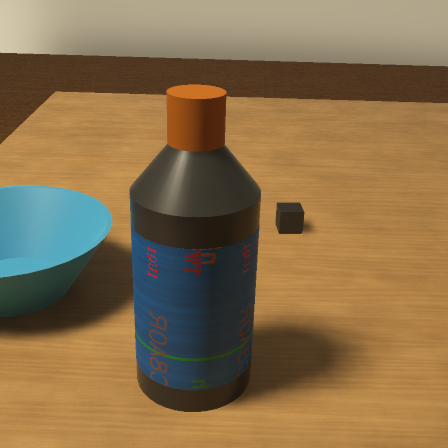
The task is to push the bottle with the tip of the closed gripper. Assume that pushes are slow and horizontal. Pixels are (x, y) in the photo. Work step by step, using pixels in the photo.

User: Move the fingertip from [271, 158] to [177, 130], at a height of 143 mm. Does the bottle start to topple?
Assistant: Center of mass: [194, 272]
The push is 143 mm up, and the edge of the base is 33 mm past the center of mass.
Tipping takes table friction over about 0.2, and most tables have more.
Answer: Yes.
